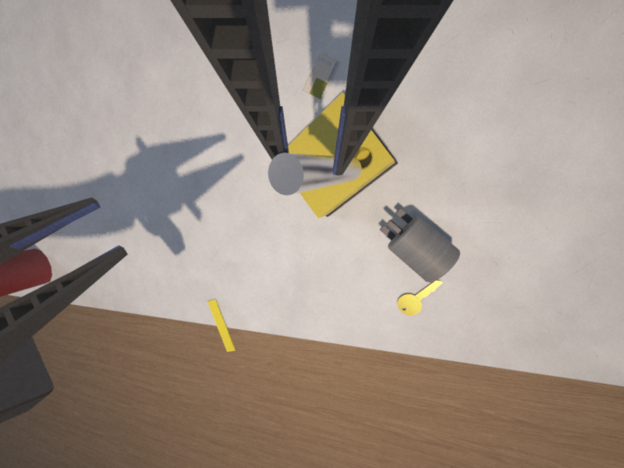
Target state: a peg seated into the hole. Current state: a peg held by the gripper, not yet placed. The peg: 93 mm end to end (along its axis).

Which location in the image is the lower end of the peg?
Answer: (349, 169)
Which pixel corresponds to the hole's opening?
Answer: (361, 157)
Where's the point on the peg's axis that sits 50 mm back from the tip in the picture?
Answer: (324, 171)
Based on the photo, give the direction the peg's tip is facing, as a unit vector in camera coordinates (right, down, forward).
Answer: [0.42, -0.25, 0.87]
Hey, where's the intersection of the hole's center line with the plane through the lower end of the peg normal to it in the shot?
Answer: (354, 154)
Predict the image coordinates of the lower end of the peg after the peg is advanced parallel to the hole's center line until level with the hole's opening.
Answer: (356, 170)
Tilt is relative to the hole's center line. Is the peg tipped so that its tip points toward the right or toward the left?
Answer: Its tip points toward the right.
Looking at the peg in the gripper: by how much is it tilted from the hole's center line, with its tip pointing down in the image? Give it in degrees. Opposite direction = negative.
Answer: -4
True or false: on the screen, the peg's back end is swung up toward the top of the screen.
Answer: False
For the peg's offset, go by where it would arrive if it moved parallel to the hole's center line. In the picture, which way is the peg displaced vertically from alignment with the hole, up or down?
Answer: Down
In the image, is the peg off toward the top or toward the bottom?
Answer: Bottom
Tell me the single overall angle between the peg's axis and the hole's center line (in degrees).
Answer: 7°
